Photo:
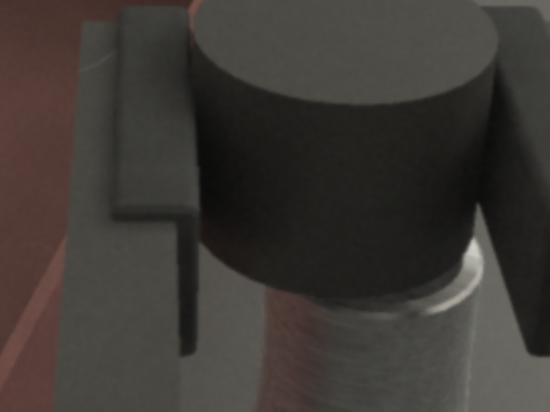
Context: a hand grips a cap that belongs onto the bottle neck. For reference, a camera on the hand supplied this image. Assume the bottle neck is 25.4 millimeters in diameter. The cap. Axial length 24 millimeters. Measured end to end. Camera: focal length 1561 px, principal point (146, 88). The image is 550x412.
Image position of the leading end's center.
(330, 213)
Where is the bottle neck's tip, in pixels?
(374, 248)
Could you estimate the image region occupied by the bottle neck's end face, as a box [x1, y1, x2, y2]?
[270, 190, 479, 312]
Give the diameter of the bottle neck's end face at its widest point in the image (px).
209 px
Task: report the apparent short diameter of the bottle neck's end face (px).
120 px
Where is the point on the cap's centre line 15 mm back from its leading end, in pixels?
(338, 98)
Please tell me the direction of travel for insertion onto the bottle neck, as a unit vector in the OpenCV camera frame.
[0.00, 0.86, 0.50]
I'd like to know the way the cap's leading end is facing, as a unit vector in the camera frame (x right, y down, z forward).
[0.00, 0.86, 0.50]
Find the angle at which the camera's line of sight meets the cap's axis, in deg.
56°
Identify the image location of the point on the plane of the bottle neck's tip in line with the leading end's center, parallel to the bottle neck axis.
(326, 274)
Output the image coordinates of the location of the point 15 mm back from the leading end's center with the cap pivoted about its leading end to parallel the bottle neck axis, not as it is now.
(338, 98)
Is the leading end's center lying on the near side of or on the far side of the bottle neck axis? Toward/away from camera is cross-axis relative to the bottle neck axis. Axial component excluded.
Near side
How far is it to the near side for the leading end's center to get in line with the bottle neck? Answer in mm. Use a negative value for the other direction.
-5.9
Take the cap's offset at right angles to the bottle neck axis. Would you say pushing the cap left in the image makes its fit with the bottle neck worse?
Yes
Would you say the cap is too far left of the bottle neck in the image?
Yes
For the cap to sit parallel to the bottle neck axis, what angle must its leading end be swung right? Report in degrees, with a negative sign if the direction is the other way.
0
